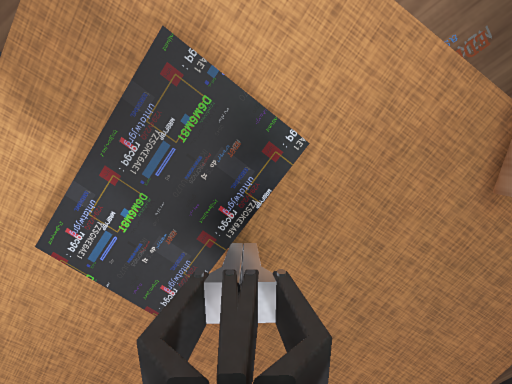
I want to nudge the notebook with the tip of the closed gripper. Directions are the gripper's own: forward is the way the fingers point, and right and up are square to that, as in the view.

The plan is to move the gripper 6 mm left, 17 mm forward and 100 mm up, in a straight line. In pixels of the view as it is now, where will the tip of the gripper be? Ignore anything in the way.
[232, 105]

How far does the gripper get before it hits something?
About 1 mm

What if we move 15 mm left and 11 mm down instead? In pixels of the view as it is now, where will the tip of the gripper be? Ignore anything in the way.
[222, 273]

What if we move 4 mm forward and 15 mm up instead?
[244, 235]

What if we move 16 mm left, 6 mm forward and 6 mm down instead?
[222, 261]
